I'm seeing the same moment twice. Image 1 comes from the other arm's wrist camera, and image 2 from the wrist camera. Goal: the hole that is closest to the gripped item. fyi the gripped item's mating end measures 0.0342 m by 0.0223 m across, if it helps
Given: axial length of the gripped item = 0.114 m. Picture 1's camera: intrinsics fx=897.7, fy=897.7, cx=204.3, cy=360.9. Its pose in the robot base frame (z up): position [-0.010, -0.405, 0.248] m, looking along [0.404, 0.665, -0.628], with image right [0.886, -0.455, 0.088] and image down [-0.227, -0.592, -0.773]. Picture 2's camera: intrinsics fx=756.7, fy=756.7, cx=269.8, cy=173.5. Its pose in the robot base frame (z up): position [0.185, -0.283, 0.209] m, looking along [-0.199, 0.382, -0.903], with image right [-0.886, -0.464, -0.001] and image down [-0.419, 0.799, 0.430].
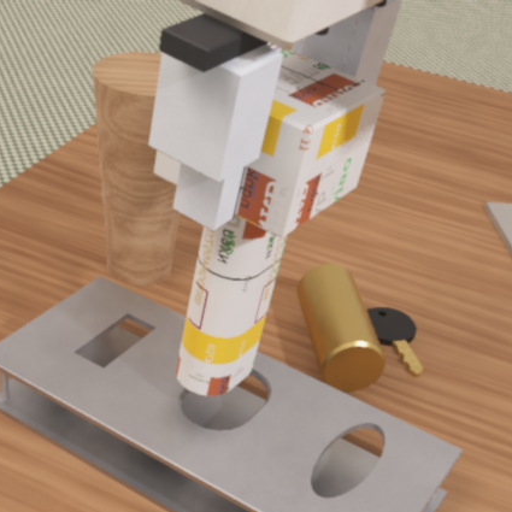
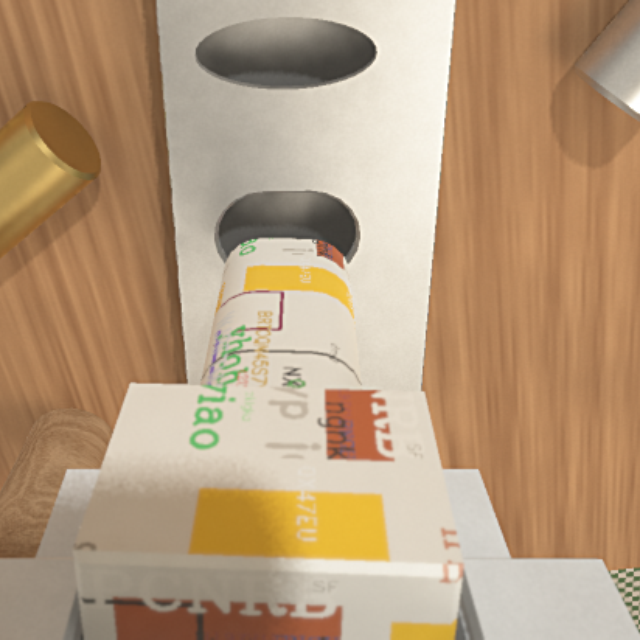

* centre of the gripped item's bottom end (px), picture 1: (214, 369)
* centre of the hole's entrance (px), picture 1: (225, 395)
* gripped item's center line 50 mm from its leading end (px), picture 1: (239, 258)
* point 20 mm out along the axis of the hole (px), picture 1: (231, 354)
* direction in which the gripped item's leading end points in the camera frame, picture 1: [-0.17, 0.76, 0.62]
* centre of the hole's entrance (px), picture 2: (287, 237)
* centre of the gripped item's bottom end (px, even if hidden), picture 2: (286, 274)
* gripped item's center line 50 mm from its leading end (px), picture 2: (280, 390)
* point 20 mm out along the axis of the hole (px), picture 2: (288, 276)
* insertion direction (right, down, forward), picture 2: [0.00, -0.43, 0.90]
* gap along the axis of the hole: 9.0 mm
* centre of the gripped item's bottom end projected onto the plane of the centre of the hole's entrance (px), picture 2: (286, 256)
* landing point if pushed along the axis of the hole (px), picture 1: (212, 387)
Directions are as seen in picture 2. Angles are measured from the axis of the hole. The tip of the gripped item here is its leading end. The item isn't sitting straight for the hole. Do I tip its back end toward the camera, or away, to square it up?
Away
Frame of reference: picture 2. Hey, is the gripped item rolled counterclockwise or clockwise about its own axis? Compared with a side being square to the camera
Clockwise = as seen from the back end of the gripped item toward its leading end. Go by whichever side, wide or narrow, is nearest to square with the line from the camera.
counterclockwise
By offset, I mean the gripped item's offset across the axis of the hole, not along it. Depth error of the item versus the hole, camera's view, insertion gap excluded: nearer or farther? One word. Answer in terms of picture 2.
farther
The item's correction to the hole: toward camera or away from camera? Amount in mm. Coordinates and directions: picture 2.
Toward camera, 6.4 mm.
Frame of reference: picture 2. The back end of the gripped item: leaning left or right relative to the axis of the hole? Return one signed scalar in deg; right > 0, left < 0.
-2
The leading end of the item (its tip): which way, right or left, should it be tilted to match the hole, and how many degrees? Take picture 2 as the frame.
Left, 2°
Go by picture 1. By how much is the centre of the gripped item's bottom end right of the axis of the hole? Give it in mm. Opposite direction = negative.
-5.4
